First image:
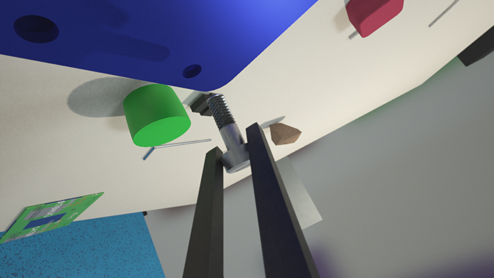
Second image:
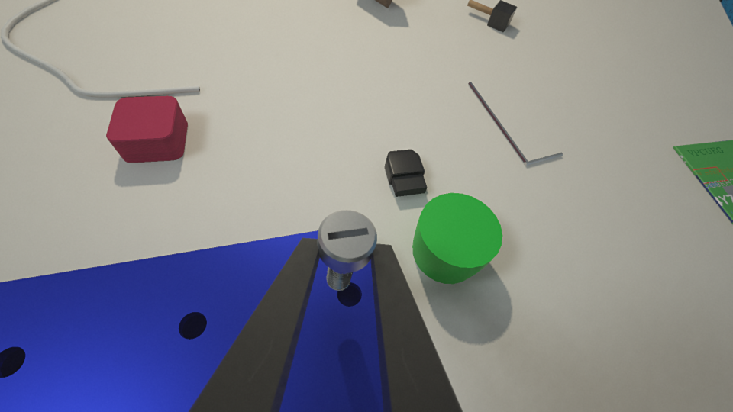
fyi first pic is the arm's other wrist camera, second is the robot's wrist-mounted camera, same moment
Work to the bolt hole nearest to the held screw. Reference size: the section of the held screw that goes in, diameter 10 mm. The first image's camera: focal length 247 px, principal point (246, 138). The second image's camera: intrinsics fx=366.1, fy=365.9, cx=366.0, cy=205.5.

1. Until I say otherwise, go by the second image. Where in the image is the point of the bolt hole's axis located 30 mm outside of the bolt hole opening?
(352, 270)

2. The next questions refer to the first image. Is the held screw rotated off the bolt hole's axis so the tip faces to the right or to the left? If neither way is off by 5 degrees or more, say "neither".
neither

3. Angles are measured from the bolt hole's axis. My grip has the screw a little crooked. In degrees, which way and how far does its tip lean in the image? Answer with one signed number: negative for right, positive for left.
-3°

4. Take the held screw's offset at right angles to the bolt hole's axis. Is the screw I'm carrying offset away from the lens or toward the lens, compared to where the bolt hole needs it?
It's offset toward the lens.

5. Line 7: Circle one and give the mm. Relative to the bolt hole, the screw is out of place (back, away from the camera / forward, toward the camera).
Forward, toward the camera, 3 mm

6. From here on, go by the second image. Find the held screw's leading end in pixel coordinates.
(338, 279)

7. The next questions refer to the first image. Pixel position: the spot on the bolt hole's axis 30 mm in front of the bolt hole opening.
(214, 117)

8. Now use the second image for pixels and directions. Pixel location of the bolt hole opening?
(349, 294)

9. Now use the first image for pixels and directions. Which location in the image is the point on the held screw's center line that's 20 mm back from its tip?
(230, 132)

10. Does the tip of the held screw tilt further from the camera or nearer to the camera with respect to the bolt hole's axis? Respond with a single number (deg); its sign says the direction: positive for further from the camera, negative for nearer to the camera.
-3

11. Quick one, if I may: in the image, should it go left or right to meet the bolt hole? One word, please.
left

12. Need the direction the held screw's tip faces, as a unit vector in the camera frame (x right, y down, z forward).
[-0.41, -0.89, 0.21]

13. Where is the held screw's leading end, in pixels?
(215, 98)

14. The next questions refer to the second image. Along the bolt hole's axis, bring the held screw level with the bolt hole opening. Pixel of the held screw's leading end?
(337, 296)

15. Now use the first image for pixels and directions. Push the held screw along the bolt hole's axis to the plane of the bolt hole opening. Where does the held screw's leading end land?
(198, 65)

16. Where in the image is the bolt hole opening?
(192, 71)

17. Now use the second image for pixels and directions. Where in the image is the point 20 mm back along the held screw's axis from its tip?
(342, 258)

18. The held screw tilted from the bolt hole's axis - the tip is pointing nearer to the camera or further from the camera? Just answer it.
Nearer
